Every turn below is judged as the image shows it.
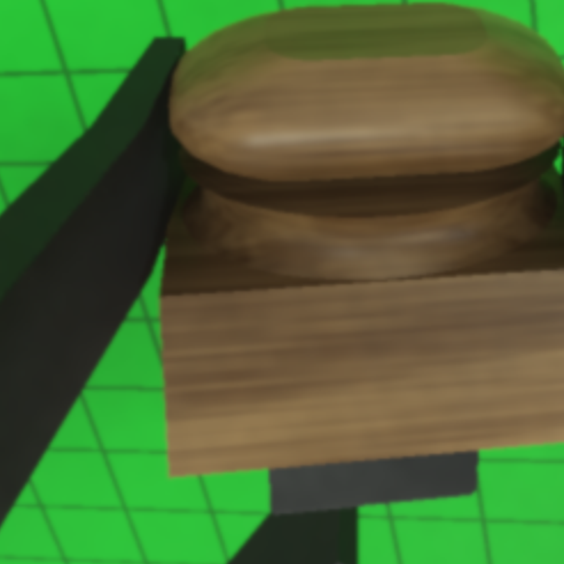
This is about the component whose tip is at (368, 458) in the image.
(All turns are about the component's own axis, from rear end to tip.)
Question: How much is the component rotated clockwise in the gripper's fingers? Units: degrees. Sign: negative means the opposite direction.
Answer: -9
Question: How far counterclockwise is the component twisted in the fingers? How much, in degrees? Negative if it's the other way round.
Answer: 9
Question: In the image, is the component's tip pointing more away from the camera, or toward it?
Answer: Away
